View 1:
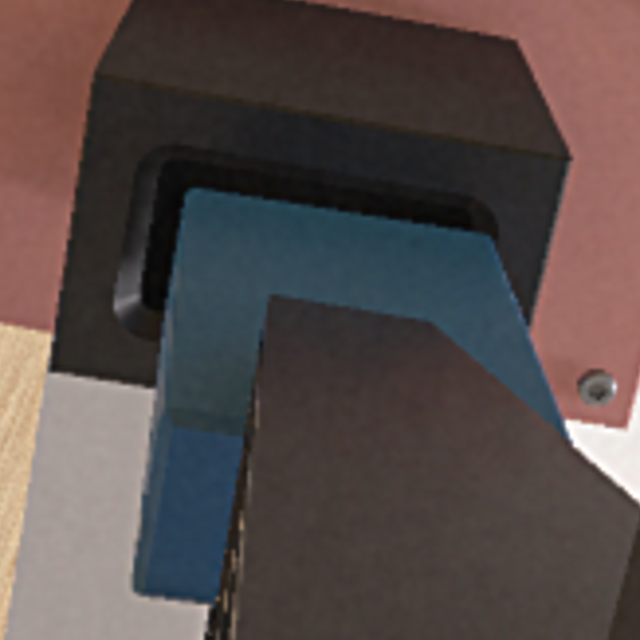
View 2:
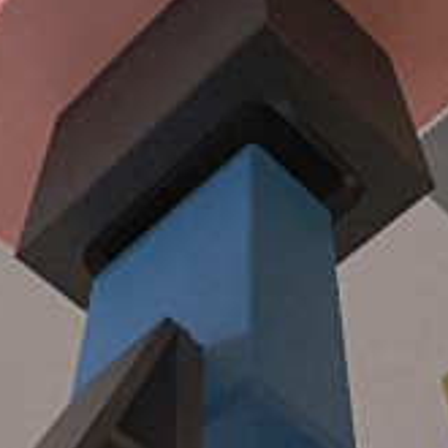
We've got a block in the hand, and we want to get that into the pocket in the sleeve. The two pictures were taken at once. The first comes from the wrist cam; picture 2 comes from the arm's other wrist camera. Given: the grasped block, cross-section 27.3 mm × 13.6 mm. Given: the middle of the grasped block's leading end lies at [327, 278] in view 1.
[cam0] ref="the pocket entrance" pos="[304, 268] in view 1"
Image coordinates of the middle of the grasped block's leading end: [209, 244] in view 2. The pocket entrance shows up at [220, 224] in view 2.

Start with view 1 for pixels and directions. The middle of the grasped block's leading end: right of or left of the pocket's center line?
Right

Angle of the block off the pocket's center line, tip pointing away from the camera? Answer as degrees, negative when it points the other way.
0

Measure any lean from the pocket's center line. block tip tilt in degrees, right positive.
-3

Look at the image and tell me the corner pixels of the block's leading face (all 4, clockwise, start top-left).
[195, 194], [480, 239], [453, 359], [174, 317]

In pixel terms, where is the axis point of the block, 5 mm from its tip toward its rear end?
[330, 301]

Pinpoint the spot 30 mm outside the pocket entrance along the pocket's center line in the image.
[299, 432]

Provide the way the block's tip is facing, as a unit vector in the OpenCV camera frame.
[-0.05, -0.27, 0.96]

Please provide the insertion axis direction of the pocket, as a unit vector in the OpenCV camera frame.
[0.00, -0.27, 0.96]

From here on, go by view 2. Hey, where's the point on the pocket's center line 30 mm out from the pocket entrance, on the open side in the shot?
[220, 378]

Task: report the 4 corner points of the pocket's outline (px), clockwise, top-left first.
[93, 259], [263, 104], [352, 189], [181, 330]

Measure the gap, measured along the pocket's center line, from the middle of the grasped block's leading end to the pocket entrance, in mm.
2.0 mm

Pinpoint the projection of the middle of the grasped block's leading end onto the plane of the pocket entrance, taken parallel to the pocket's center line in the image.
[209, 236]

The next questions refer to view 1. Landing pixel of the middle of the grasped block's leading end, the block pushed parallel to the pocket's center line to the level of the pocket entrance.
[327, 270]

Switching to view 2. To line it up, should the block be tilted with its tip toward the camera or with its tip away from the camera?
Tilt it 2° with its tip away from the camera.

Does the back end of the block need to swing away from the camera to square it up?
No
